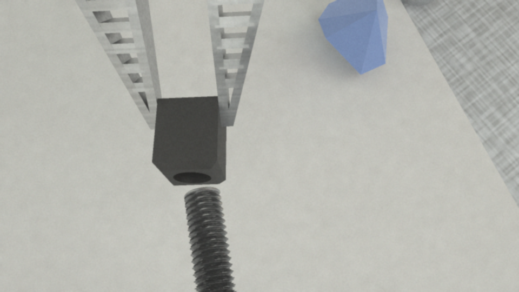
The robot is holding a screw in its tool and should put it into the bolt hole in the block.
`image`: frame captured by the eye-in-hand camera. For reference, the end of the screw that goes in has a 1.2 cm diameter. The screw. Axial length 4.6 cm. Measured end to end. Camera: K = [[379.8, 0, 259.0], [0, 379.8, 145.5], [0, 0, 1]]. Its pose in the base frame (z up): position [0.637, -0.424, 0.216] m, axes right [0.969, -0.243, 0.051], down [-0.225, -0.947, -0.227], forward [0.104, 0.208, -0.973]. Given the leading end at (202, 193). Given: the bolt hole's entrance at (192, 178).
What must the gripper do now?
Tilt the screw's rear end 9° left and 5° away from the camera, pivoting on its leading end. Shift the screw 3.5 mm left and 11.9 mm away from the camera. Then push it straight in.

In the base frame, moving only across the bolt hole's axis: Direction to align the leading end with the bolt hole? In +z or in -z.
-z

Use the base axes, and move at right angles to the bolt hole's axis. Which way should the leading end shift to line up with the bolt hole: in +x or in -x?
-x

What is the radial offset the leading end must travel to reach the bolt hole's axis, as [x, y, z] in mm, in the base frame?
[-5.1, -0.6, -11.2]

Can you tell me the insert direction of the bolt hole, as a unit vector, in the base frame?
[0.23, 0.96, -0.16]

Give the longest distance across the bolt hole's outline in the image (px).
38

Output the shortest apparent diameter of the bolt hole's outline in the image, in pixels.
11

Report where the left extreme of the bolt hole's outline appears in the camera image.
(173, 177)

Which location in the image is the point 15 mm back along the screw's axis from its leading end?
(208, 239)

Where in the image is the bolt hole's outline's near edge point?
(192, 172)

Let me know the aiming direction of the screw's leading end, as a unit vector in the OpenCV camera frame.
[-0.20, -0.88, 0.43]

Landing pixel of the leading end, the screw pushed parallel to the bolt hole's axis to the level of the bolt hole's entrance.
(203, 167)

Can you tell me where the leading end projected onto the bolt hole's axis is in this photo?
(191, 202)
